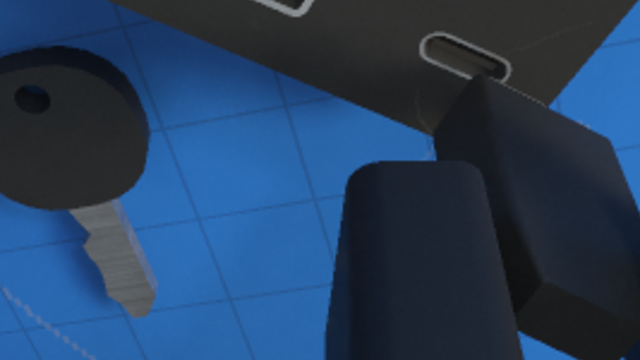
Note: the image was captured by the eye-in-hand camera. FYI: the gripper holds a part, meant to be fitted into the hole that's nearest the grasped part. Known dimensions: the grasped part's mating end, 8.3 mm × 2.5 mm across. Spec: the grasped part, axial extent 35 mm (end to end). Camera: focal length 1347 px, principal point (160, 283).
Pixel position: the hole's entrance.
(465, 59)

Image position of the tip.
(509, 100)

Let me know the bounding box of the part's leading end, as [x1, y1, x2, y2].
[469, 74, 549, 126]

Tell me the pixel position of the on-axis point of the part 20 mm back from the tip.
(543, 214)

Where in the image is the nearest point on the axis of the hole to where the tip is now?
(467, 78)

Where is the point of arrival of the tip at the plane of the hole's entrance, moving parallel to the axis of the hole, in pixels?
(506, 81)

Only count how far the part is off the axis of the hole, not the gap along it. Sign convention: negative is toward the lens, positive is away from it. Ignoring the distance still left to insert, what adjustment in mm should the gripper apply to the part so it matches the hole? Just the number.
-3

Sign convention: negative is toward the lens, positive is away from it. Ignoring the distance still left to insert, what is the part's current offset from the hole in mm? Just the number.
3

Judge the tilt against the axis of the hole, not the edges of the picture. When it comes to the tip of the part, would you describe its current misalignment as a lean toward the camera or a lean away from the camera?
Away

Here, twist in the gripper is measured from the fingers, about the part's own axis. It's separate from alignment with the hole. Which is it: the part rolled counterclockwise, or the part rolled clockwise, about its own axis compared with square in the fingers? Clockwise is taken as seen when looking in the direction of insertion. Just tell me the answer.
Clockwise

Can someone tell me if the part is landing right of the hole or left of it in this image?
It's landing right of it.

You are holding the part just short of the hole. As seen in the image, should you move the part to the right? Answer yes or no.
No

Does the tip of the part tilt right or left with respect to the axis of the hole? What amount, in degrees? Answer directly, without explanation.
4° left
